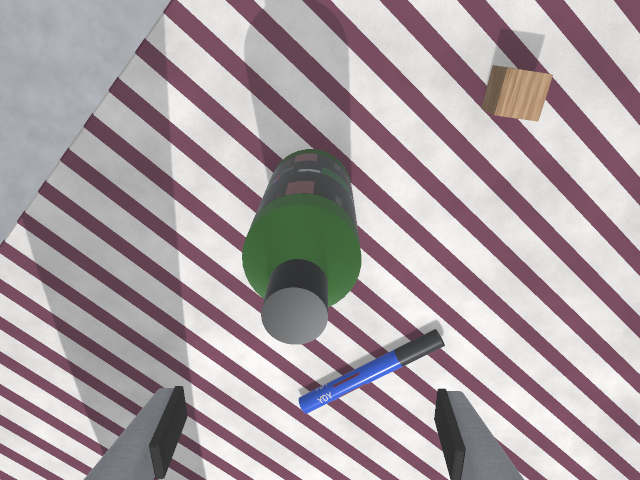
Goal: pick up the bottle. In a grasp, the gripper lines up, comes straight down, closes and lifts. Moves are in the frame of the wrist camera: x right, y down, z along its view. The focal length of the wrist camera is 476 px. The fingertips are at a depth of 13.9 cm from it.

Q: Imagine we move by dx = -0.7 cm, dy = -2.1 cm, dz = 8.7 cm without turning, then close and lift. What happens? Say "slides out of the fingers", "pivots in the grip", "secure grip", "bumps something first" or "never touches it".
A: secure grip
